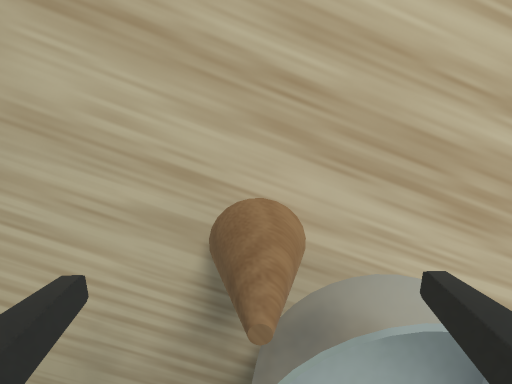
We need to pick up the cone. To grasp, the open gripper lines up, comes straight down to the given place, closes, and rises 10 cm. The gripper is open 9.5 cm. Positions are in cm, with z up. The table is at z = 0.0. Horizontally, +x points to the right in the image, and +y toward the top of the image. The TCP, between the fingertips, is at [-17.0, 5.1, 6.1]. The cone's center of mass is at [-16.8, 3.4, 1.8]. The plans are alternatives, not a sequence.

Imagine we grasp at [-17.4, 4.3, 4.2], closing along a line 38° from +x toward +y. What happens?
A finger catches its edge, and pushes it aside.

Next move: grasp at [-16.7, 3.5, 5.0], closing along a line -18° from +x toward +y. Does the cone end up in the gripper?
Yes.

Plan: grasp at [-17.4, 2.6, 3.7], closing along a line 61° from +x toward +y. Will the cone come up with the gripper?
Yes
